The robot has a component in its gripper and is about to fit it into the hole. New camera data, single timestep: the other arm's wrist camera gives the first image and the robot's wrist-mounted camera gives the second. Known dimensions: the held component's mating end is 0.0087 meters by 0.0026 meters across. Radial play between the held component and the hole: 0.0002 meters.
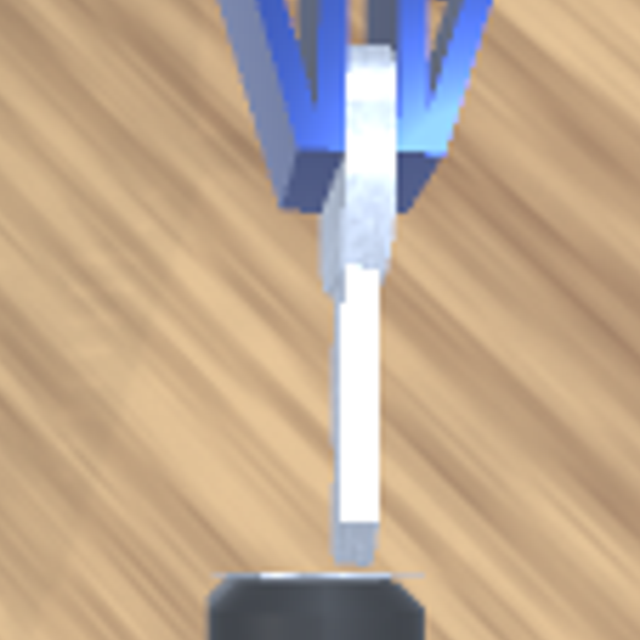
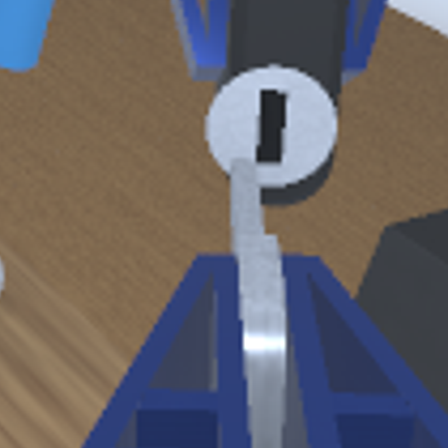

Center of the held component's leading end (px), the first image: [352, 565]
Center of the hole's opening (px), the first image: [318, 574]
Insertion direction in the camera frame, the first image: [0.00, 1.00, -0.09]
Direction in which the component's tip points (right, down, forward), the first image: [-0.02, 0.99, -0.13]
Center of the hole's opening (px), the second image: [271, 127]
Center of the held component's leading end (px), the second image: [241, 180]
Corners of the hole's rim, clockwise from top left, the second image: [260, 89], [287, 90], [281, 164], [255, 163]
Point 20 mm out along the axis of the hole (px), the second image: [289, 212]
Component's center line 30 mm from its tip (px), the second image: [254, 345]
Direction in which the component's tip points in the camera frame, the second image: [0.02, -0.37, 0.93]
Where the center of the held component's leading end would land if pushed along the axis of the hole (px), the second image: [241, 178]
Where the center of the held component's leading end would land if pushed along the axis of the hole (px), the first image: [352, 572]

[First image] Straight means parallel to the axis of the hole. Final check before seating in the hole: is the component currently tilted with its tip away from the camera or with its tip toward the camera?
It is tilted with its tip 2° toward the camera.

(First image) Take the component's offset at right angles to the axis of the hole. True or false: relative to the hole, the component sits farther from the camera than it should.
True

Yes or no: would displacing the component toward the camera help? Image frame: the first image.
Yes

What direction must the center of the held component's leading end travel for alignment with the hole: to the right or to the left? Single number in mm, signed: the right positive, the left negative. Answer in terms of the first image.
-2

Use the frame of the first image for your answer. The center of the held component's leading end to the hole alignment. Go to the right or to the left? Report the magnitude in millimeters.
Left, 2 mm

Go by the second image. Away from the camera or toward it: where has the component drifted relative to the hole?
Away from it
